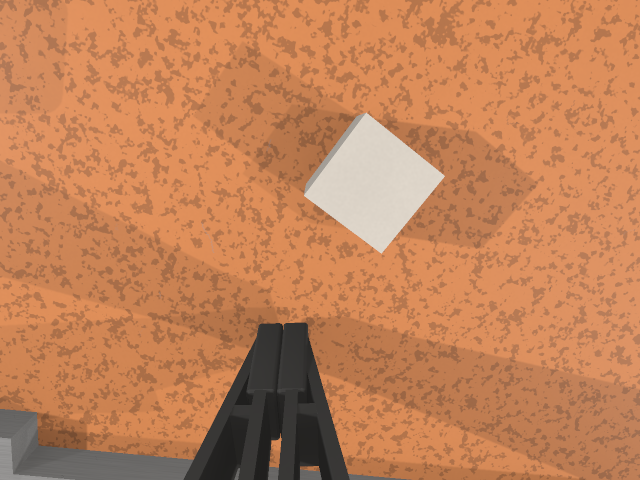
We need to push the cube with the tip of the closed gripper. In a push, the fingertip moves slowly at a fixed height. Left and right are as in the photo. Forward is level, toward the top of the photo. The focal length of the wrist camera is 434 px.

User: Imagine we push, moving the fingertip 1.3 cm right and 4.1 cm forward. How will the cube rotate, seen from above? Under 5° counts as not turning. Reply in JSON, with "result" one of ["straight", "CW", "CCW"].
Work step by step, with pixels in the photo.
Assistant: The push goes from (284, 345) to (331, 194).
In the photo, it goes mostly up.
The center of mass is at (368, 180).
The push's line passes left of the center of mass.
Pushing up, left of the center of mass, turns it clockwise.
Answer: {"result": "CW"}
